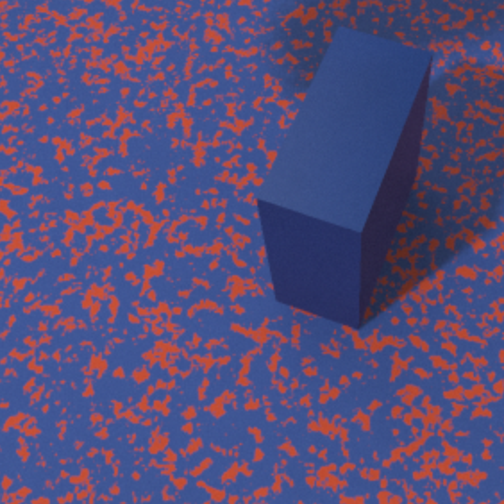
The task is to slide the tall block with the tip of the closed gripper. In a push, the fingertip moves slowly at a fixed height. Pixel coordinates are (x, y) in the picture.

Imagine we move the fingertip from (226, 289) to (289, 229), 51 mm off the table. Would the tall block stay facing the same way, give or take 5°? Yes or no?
Yes
